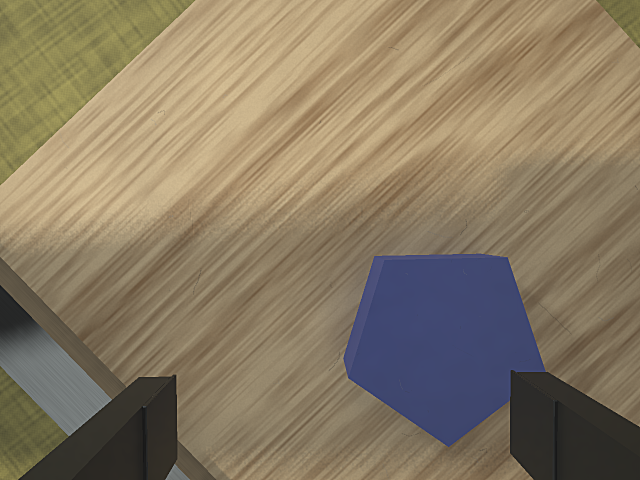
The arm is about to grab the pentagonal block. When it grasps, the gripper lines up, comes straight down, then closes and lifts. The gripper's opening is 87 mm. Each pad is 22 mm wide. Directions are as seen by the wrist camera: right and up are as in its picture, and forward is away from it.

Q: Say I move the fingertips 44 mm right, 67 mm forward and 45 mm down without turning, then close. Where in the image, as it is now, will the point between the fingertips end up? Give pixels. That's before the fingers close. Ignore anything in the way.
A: (438, 454)

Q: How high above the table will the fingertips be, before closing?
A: 13 mm

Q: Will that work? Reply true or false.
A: false

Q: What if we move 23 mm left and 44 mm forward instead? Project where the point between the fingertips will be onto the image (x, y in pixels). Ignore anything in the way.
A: (275, 363)

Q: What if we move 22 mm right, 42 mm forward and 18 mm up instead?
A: (398, 316)

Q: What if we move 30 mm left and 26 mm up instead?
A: (231, 313)
